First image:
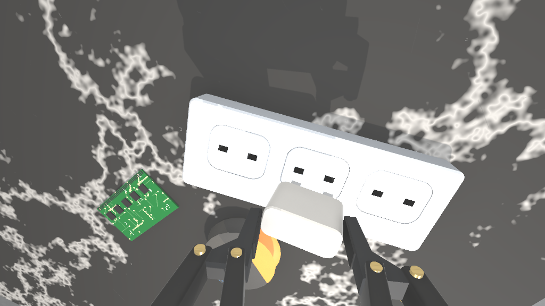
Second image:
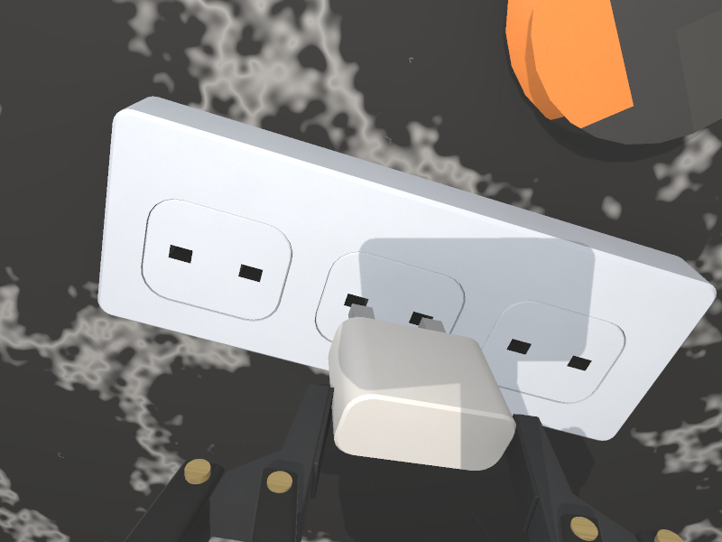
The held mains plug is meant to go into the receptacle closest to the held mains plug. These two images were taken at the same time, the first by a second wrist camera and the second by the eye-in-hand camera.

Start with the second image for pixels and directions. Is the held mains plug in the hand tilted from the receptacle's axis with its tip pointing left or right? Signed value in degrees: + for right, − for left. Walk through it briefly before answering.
Tip at (395, 316)
30 mm back along its center line: (413, 386)
If it were straight, that would be at (399, 383)
The difference has a component of 13.8 px right
At about 4.02 px/mm, that's 13.8 / 4.02 = 3.4 mm
Its back end leans asin(3.4 / 30) = 7° that way, so its tip points left
Final answer: -7
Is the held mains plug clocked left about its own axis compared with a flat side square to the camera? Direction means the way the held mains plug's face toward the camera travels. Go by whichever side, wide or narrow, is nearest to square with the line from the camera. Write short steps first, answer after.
Across its tip, its midline runs from (349, 308) to (438, 325)
Square to the camera, that would run from (349, 328) to (441, 304)
So it's rolled about 31° right
Final answer: No
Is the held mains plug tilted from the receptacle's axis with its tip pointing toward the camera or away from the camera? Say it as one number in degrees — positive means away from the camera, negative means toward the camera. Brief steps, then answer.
If it were straight, the held mains plug would be seen about 33° from end-on
It's seen about 37° from end-on
Its back end leans 37 - 33 = 4° away from the camera, so its tip points toward the camera
Final answer: -4
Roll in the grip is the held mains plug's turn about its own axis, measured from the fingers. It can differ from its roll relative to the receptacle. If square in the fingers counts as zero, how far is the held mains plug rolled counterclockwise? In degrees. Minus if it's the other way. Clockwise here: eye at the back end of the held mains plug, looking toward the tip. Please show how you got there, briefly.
Across its tip, its midline runs from (349, 308) to (438, 325)
Square in the fingers, that would run from (348, 315) to (441, 318)
So it's rolled about 11° clockwise
Final answer: -11
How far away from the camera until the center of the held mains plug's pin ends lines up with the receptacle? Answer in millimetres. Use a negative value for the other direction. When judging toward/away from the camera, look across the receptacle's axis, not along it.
5.0
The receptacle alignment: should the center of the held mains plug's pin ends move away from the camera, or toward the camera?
Away
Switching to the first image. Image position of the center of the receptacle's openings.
(313, 175)
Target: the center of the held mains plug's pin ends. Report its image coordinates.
(311, 189)
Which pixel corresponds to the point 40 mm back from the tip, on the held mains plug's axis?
(301, 225)
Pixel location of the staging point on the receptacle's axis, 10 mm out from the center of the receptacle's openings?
(313, 181)
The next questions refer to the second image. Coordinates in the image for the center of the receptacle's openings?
(388, 311)
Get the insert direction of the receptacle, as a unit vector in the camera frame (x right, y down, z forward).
[0.03, -0.47, 0.88]
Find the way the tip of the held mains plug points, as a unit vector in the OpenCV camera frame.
[-0.09, -0.50, 0.86]
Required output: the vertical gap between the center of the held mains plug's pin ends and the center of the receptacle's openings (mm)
11.2 mm
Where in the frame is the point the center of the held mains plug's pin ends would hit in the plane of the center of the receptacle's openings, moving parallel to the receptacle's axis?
(393, 297)
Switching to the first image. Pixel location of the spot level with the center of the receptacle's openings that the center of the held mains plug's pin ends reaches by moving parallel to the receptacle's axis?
(311, 181)
